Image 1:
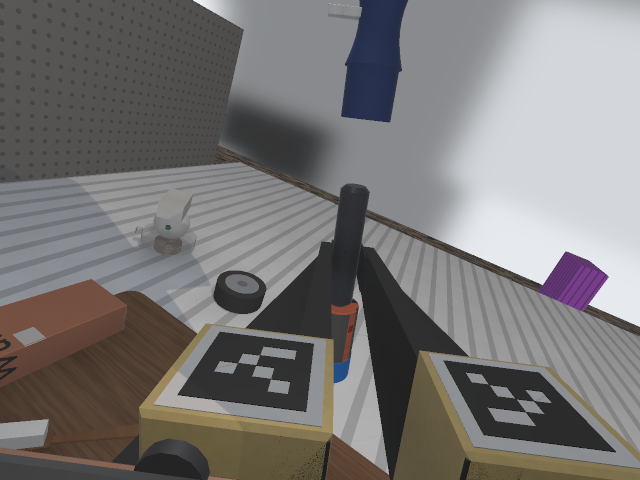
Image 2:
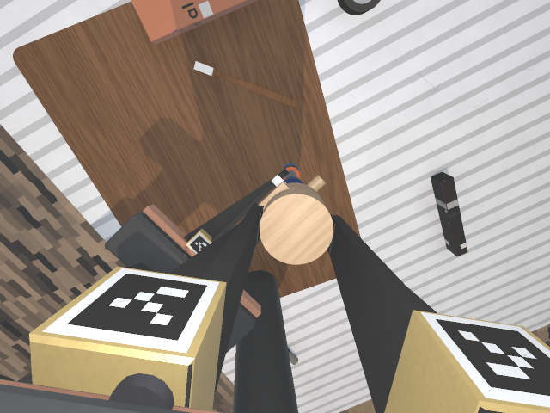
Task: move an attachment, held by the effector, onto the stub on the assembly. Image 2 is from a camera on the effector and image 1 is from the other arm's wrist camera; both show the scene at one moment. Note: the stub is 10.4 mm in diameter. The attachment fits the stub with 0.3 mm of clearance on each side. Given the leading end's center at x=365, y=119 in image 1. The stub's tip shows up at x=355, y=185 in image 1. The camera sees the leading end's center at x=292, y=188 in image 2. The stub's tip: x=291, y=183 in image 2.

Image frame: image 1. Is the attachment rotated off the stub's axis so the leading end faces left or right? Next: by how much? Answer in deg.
0 deg
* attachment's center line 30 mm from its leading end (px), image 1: x=381, y=13
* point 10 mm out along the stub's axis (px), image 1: x=360, y=156
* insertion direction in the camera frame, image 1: [-0.11, 0.93, 0.34]
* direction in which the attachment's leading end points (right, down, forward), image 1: [-0.11, 0.93, 0.34]
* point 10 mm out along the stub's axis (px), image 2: x=291, y=185
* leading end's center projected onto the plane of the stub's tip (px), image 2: x=291, y=183
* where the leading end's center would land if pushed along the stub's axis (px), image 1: x=355, y=185
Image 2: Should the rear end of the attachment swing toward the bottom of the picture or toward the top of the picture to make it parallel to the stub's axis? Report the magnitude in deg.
0 deg
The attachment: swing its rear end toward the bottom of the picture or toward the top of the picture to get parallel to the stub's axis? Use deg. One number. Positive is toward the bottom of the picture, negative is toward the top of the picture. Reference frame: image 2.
0
